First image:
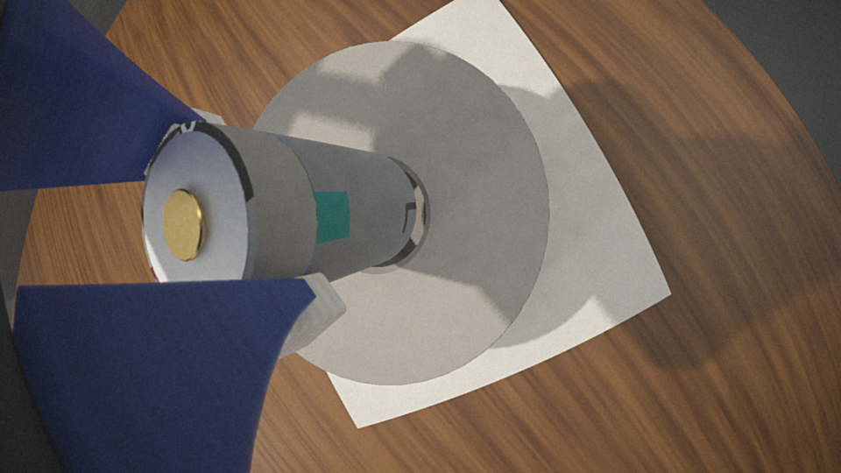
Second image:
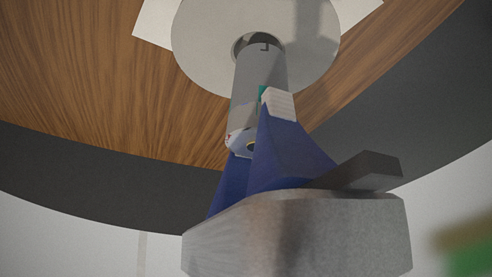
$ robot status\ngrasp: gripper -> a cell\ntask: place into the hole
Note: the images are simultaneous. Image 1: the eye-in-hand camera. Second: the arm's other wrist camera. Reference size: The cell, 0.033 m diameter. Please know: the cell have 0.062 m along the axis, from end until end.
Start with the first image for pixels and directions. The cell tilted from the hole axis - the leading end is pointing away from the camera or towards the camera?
towards

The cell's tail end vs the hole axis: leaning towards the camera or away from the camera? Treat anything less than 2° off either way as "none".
away

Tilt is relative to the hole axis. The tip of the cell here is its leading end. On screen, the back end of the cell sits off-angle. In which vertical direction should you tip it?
Up

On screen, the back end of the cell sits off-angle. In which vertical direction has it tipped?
Down

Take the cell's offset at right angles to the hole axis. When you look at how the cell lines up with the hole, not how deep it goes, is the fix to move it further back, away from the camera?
Yes

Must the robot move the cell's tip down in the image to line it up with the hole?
yes

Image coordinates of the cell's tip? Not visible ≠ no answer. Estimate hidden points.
(363, 208)

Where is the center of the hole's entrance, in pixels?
(372, 214)

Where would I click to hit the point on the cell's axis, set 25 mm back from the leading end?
(313, 212)

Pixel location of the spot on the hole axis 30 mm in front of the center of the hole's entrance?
(321, 213)

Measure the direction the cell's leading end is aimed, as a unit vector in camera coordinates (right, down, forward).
[0.34, -0.07, 0.94]

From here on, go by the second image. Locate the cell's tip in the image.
(261, 62)

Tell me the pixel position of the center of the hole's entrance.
(258, 53)

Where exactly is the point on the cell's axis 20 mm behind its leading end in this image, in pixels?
(260, 84)

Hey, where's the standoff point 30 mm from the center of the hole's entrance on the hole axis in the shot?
(260, 86)

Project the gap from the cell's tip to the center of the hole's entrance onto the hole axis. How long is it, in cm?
0.87 cm

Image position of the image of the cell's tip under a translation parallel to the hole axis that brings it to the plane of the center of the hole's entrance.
(260, 54)

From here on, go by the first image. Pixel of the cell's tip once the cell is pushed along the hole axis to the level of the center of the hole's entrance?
(375, 209)
